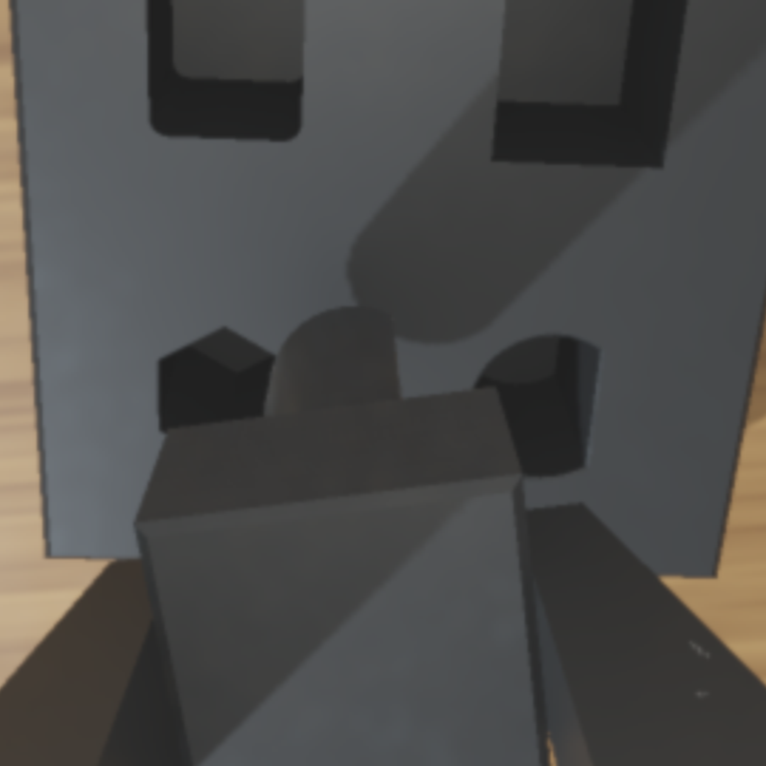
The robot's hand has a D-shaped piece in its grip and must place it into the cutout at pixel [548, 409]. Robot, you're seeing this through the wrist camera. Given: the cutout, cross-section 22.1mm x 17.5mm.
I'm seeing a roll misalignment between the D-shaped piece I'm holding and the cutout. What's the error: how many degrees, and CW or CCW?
10° CCW
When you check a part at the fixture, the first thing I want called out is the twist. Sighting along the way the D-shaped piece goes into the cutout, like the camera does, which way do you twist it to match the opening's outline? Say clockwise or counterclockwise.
clockwise
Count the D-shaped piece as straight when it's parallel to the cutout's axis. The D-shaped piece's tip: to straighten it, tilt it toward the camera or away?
Toward, by 7°.
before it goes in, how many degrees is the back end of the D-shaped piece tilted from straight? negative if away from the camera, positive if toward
+7°
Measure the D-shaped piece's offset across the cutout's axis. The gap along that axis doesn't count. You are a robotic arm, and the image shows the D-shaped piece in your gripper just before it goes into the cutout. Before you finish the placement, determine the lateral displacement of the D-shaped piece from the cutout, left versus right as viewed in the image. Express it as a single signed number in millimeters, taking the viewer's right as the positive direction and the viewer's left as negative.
-26 mm
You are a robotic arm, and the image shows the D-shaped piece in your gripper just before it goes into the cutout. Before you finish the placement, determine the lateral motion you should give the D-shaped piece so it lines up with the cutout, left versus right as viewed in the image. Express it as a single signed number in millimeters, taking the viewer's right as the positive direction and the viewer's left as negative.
+26 mm
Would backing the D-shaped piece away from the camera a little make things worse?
No
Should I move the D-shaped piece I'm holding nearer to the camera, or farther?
I should move it farther.
